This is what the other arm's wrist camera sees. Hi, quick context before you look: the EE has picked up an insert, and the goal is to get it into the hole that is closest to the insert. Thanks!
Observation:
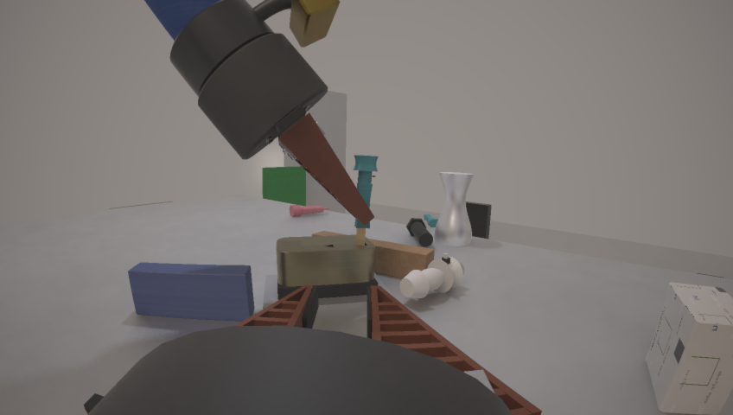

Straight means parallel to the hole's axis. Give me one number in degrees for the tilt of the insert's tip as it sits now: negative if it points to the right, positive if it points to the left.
+2°
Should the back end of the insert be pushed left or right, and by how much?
Left, 2°
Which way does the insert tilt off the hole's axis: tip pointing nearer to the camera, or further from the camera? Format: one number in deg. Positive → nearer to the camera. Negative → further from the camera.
2
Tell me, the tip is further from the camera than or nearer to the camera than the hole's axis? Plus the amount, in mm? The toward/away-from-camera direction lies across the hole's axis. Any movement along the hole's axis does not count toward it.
Can't tell exactly from this view: probably between 9 mm nearer and 4 mm further. I'd look again from closer, or from another side.
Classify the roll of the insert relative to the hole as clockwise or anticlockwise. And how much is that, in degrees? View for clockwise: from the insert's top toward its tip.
Can't tell exactly from this view: probably between 31° clockwise and 18° anticlockwise. I'd look again from closer, or from another side.
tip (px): (361, 244)
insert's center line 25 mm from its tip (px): (362, 212)
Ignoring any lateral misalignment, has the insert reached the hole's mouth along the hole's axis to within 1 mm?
yes
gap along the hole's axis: 0 mm
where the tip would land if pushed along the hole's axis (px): (361, 245)
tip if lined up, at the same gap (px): (363, 244)
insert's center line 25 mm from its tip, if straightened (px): (361, 213)
